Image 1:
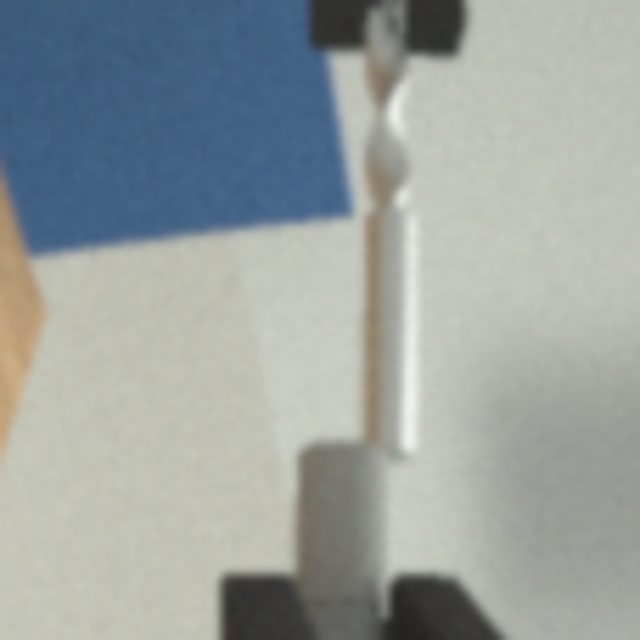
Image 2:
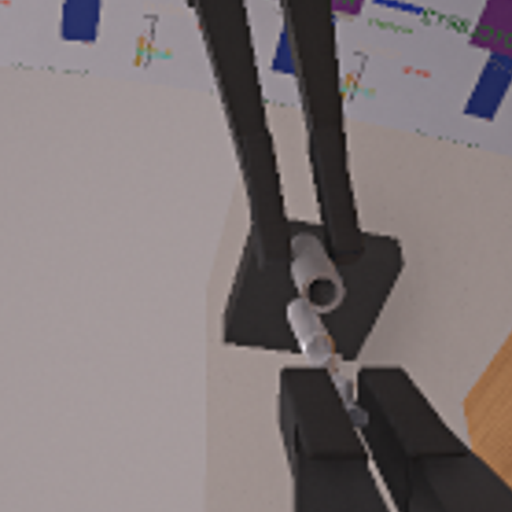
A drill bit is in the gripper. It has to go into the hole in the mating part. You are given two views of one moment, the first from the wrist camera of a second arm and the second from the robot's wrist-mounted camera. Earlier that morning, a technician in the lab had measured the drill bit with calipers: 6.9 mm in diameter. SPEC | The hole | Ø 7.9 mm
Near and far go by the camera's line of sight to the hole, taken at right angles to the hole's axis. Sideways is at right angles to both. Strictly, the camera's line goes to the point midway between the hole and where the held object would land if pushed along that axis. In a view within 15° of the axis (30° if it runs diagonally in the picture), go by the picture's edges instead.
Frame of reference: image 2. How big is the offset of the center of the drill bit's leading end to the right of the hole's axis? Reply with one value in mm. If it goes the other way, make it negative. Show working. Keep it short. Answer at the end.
Leading end at (299, 311), hole at (322, 292)
Gap along the axis ≈ 2.0 mm
Pushed straight in, it lands at (298, 308)
Its miss has a component of 28.0 px to the left
Scale that way ≈ 3.86 px/mm
Offset = 28.0 / 3.86 = 7.3 mm
Final answer: -7.3
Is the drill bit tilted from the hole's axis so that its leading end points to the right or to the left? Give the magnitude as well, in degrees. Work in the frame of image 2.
2° left
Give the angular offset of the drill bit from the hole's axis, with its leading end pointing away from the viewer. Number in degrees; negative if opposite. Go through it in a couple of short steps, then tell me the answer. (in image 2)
Leading end at (299, 311)
50 mm back along its center line: (329, 369)
If it were straight, that would be at (328, 398)
The difference has a component of 25.9 px toward the viewer
At about 4.45 px/mm, that's 25.9 / 4.45 = 5.8 mm
Its tail end leans asin(5.8 / 50) = 7° that way, so its leading end points away from the viewer
Final answer: +7
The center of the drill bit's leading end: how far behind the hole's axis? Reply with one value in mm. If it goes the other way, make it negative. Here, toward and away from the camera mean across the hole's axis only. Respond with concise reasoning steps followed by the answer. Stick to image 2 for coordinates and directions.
Image 2: leading end at (299, 311), hole at (322, 292)
Image 1: leading end at (386, 458), hole at (342, 456)
Let g be the gap along the axis, d the offset away from image 2's camera, and s the offset to the right in image 2
s ≈ -7.2 mm
In image 2 it looks 2.1 mm out along the axis: 0.36 g + 0.93 d + 0.04 s = 2.1
In image 1 it looks 0.0 mm out along the axis: 0.93 g - 0.34 d + 0.16 s = 0.0
Solving: g = 1.9 mm, d = 1.8 mm
Final answer: +1.8
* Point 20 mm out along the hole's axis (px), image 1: (344, 316)
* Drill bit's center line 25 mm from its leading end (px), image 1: (389, 279)
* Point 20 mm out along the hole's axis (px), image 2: (334, 320)
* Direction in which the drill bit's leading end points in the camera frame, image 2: [-0.01, -0.36, 0.93]
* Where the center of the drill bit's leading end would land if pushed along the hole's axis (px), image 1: (386, 472)
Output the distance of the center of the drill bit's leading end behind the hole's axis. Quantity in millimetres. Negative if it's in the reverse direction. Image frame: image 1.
+4.9
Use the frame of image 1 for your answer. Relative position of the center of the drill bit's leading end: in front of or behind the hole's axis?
Behind
